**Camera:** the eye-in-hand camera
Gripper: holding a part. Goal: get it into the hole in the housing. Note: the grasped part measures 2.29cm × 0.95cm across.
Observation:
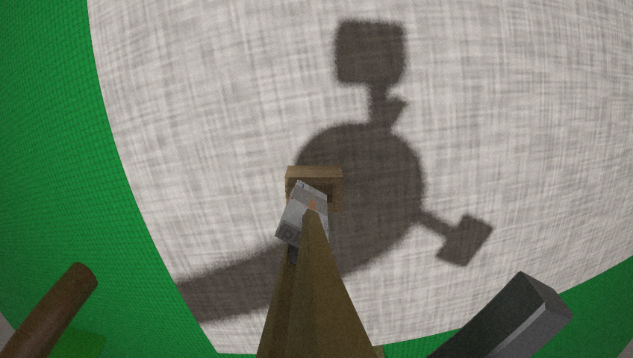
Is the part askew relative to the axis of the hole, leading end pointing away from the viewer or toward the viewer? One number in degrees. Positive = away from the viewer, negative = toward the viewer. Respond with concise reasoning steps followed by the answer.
If it were straight, the part would be seen about 26° from end-on
It's seen about 16° from end-on
Its back end leans 26 - 16 = 10° toward the viewer, so its leading end points away from the viewer
=> 10
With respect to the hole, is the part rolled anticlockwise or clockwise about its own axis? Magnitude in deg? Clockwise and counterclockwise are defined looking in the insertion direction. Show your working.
Across its leading end, its midline runs from (296, 185) to (322, 199)
Matched to the hole, that would run from (294, 192) to (324, 192)
So it's rolled about 30° clockwise
=> clockwise, 30°
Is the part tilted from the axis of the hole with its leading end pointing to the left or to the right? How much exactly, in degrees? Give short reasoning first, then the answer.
Leading end at (309, 192)
30 mm back along its center line: (307, 206)
If it were straight, that would be at (307, 213)
The difference has a component of 1.0 px to the left
At about 1.64 px/mm, that's 1.0 / 1.64 = 0.6 mm
Its back end leans asin(0.6 / 30) = 1° that way, so its leading end points to the right
=> right, 1°
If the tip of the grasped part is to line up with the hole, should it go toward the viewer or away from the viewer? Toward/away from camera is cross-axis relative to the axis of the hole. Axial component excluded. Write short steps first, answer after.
Leading end at (309, 192), hole at (314, 195)
Gap along the axis ≈ 8.7 mm
Pushed straight in, it lands at (309, 187)
Its miss has a component of 7.5 px toward the viewer
Scale that way ≈ 1.23 px/mm
Offset = 7.5 / 1.23 = 6.1 mm
=> away
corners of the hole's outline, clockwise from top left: (294, 186), (333, 186), (332, 204), (295, 204)
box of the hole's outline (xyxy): [294, 186, 333, 204]
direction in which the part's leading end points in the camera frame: [0.02, -0.23, 0.97]
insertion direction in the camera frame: [0.01, -0.39, 0.92]
